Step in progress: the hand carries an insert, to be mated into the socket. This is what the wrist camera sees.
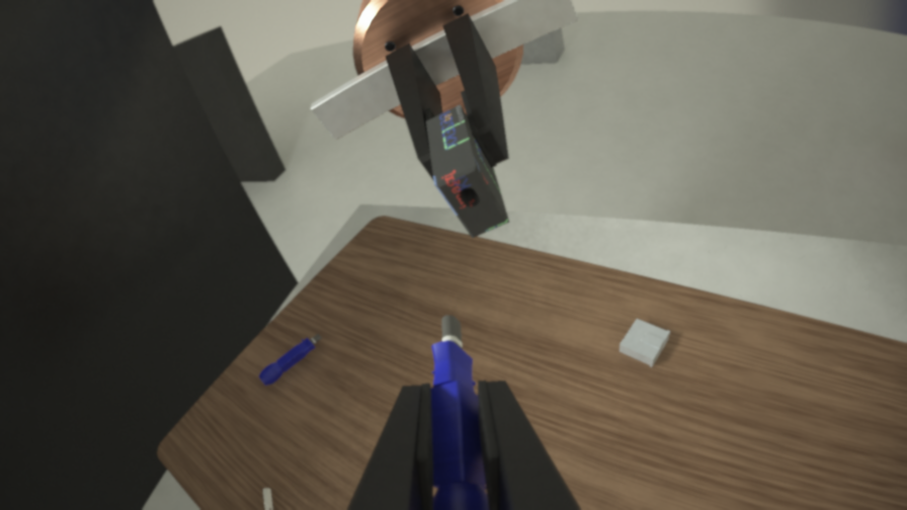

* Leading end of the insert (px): (451, 321)
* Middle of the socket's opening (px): (469, 197)
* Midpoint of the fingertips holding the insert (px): (455, 408)
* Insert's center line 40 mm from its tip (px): (459, 471)
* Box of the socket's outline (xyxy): [458, 187, 479, 207]
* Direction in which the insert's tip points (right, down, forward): [-0.05, -0.75, 0.66]
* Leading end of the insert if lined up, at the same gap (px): (484, 269)
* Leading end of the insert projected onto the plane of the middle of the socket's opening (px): (441, 249)
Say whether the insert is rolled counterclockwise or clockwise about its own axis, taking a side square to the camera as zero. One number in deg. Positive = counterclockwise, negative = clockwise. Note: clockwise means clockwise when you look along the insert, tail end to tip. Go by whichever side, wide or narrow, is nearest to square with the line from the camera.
27
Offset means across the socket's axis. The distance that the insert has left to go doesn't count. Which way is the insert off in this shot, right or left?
It's off to the left.
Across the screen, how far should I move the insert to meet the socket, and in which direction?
10 mm to the right
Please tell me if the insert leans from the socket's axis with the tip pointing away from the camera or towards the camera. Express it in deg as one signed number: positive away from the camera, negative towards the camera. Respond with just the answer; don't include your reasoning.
-1
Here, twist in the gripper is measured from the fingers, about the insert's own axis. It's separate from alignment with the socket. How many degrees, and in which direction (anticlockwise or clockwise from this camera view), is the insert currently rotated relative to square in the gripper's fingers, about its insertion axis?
27°, anticlockwise
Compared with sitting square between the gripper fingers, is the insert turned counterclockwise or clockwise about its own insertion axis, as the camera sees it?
Counterclockwise
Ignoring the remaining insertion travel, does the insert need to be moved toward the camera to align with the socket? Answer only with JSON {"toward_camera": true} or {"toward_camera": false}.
{"toward_camera": true}
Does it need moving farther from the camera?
No.
